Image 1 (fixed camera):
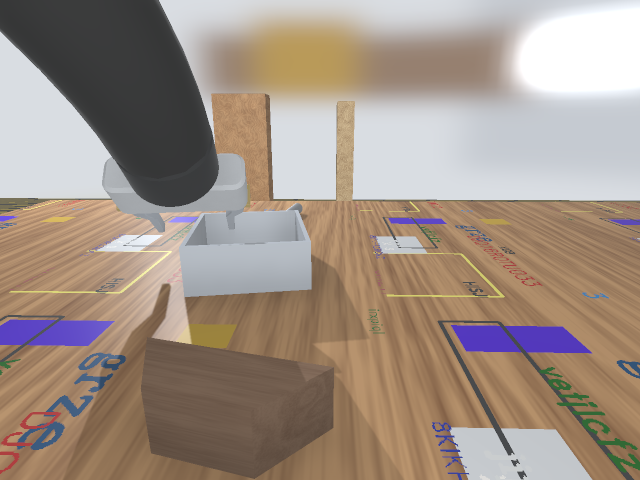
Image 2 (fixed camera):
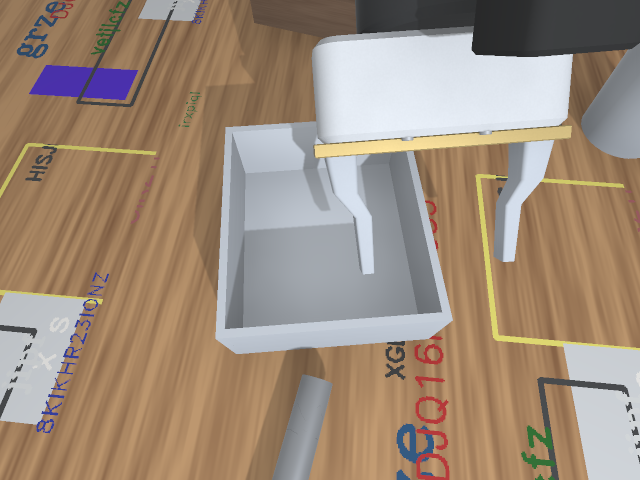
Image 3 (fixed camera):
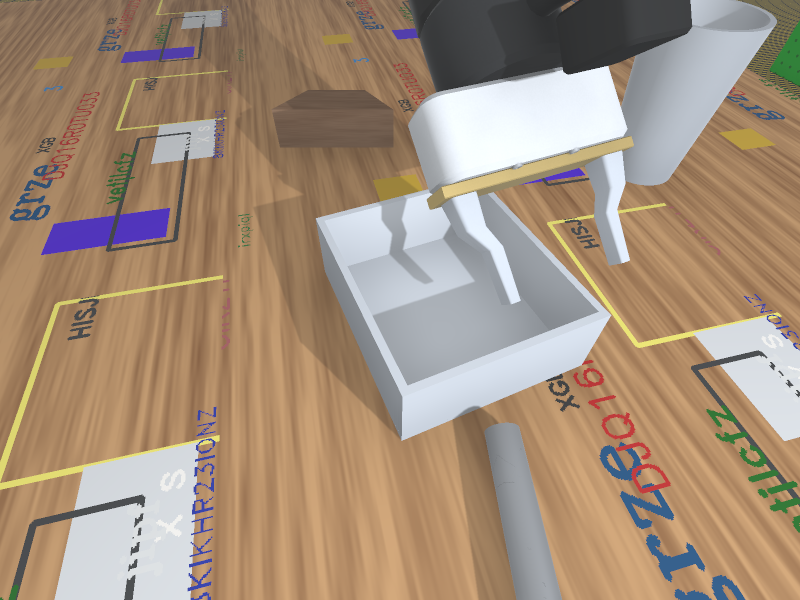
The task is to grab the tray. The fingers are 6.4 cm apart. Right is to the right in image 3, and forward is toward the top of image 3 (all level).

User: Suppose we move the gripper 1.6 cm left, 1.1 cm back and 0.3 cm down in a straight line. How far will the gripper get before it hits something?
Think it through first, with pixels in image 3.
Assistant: Path of the gripper's tip: [567, 282] to [539, 301]
Height above the table: 3.7 cm to 3.4 cm
Nothing is in the way.
Answer: All the way
